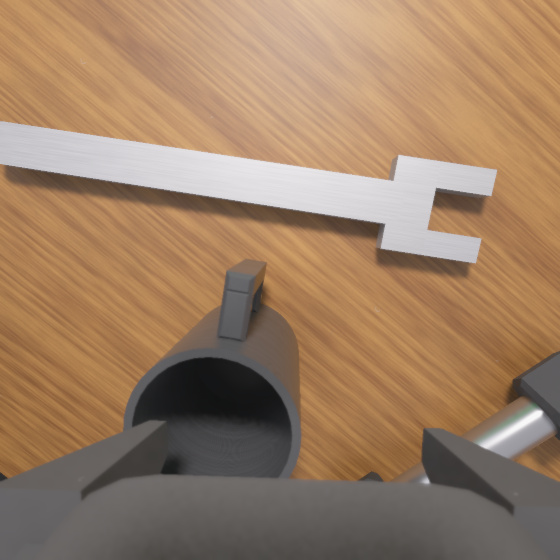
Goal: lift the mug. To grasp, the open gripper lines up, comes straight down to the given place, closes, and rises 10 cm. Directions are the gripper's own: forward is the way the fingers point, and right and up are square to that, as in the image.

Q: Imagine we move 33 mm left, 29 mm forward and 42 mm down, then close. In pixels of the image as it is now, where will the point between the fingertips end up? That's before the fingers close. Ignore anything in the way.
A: (219, 489)

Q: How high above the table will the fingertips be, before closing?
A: 76 mm

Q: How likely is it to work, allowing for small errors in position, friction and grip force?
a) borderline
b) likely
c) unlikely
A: c
